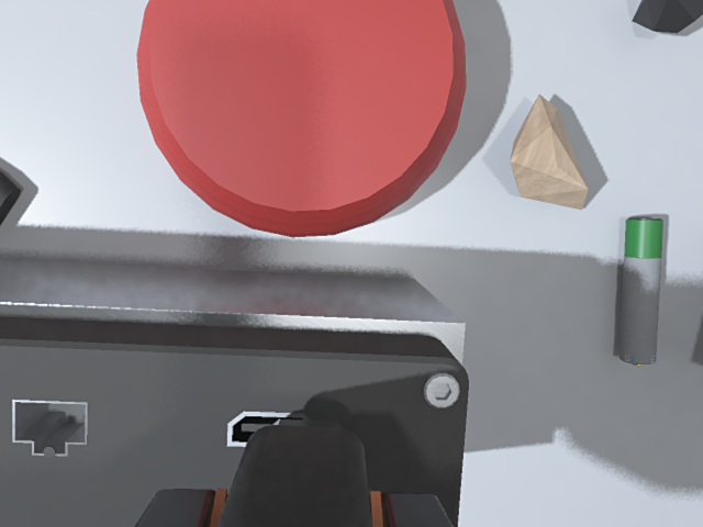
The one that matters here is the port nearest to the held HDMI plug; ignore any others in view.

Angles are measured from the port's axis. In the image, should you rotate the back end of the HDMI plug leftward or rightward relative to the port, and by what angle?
Rightward, 2.2°
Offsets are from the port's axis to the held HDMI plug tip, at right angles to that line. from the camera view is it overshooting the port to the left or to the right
to the right
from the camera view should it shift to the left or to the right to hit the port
to the left
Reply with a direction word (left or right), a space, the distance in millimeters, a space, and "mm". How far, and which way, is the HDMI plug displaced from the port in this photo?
right 6 mm
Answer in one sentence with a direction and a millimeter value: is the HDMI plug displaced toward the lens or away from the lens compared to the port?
It is displaced 1 mm toward the lens.
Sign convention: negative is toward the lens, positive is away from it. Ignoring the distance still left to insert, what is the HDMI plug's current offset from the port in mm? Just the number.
-1
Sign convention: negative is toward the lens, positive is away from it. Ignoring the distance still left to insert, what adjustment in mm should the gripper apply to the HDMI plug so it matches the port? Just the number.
1
